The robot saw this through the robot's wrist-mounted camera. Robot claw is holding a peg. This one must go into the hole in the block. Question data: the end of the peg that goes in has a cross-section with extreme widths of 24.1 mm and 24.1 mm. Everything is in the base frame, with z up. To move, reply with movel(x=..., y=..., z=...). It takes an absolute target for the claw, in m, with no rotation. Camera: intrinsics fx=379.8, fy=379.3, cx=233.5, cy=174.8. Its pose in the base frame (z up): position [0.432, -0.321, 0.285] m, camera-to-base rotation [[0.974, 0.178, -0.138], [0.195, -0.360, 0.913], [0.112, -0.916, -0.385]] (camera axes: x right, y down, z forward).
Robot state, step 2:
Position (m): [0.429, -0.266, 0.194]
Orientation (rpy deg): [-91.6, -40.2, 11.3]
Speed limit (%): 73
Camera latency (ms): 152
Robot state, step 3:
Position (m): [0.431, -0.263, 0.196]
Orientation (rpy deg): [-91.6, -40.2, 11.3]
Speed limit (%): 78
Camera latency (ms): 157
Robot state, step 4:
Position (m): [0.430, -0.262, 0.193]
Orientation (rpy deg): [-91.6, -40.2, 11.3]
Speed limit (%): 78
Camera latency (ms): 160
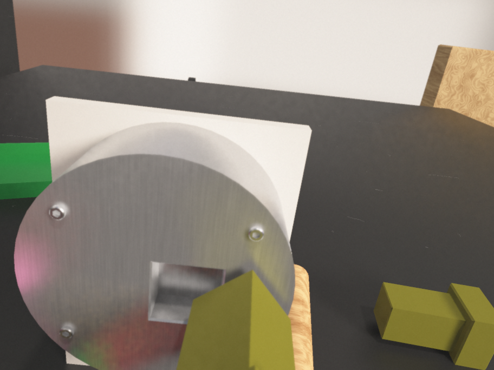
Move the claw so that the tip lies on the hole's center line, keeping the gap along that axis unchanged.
movel(x=0.411, y=-0.266, z=0.194)
